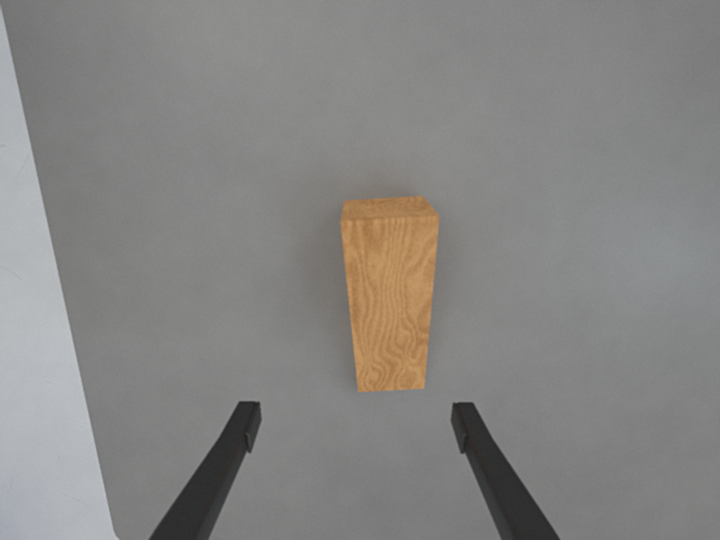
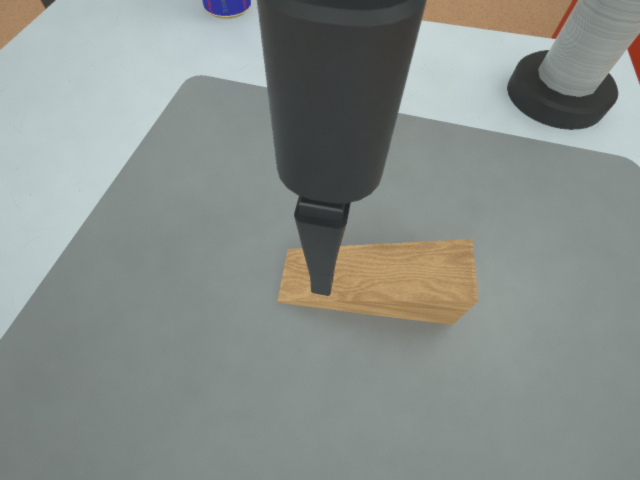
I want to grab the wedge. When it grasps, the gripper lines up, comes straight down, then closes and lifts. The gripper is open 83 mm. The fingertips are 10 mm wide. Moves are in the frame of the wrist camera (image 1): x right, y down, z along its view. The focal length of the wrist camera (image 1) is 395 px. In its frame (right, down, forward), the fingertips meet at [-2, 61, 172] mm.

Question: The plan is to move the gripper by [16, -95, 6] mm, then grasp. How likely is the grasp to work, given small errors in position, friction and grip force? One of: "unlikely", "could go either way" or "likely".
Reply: could go either way
